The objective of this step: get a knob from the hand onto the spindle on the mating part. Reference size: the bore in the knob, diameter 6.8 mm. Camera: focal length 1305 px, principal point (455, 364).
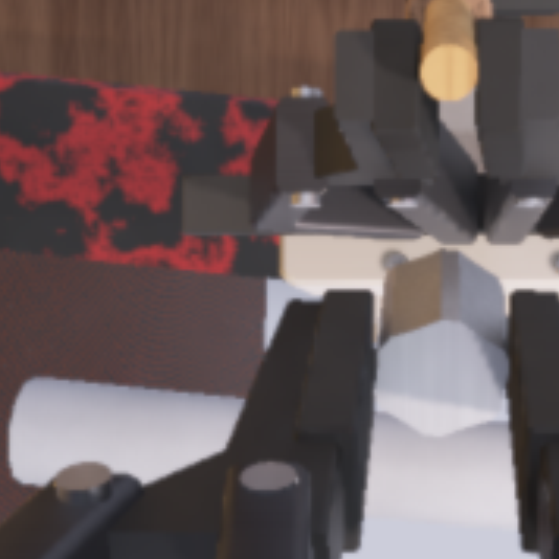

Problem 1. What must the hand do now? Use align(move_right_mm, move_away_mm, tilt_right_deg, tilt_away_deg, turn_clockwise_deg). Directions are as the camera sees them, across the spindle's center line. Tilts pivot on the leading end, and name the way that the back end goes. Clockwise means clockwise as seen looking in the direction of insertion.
align(1.0, -28.0, 0, -9, 0)
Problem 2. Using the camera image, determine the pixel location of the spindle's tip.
(449, 73)
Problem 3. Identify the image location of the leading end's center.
(441, 304)
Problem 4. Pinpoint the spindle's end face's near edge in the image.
(449, 44)
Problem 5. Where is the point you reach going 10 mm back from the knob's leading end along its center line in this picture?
(441, 349)
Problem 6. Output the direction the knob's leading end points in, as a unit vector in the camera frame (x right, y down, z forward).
[-0.01, -0.56, 0.83]
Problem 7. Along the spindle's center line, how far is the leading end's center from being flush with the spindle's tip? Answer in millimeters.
Hard to tell from nearly end-on: roughly 0 to 15 mm. A look from the side would settle it.
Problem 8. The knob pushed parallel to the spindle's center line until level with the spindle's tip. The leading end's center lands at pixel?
(441, 300)
